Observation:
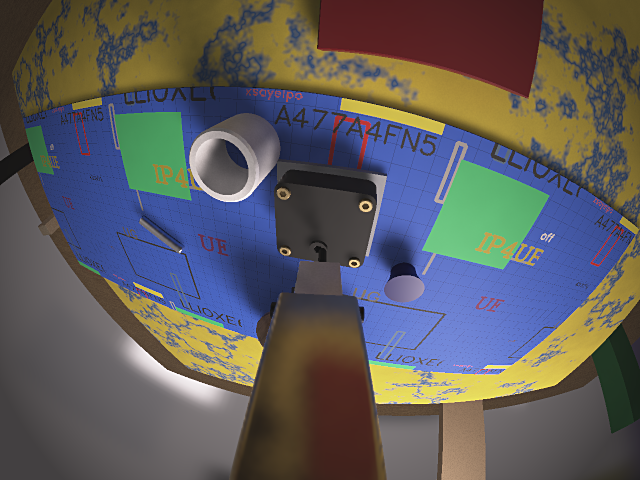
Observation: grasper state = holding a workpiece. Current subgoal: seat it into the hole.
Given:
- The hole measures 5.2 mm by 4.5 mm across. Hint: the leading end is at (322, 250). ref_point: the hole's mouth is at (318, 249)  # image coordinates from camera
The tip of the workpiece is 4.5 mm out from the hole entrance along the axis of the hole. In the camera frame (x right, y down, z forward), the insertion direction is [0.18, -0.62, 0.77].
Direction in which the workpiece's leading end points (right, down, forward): [0.03, -0.47, 0.88]
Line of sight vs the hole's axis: 42 degrees
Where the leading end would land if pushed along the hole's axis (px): (324, 245)
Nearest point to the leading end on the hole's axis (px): (316, 254)
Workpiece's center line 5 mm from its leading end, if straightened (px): (320, 257)
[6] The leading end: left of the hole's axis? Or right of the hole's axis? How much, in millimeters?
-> 2.6 mm right
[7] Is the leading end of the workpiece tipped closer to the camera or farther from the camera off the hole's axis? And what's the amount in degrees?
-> 13 degrees farther
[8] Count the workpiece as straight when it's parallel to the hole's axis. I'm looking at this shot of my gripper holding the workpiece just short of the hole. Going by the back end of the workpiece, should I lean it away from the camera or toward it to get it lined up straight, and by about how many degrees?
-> Away from the camera, 13°
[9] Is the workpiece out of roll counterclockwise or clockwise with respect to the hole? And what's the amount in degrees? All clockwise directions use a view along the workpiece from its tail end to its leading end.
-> Unclear from this view: somewhere between 31 degrees clockwise and 11 degrees counterclockwise. A closer look or another angle would help.
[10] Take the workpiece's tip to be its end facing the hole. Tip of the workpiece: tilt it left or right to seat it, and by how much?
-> Right by 6°
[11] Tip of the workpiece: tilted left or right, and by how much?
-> Left by 6°
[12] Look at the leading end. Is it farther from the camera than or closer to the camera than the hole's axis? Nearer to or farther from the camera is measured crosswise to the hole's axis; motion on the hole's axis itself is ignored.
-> Closer
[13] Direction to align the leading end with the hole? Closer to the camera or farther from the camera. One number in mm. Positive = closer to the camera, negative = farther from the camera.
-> -4.1
